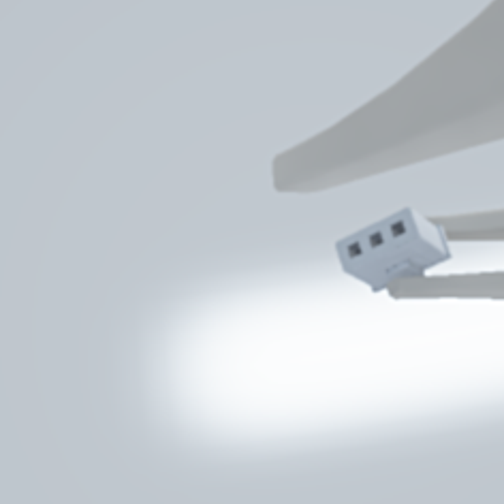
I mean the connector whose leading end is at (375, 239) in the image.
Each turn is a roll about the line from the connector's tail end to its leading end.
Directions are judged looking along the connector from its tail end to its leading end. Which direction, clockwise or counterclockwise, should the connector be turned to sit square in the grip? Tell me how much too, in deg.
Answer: Counterclockwise, 8°
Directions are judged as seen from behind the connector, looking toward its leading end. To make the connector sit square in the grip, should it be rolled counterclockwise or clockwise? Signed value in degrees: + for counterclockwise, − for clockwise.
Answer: 8
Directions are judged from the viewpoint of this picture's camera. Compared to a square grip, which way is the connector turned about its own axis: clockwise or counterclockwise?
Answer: Counterclockwise
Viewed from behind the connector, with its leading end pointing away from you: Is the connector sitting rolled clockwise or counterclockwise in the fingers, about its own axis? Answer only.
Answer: Clockwise
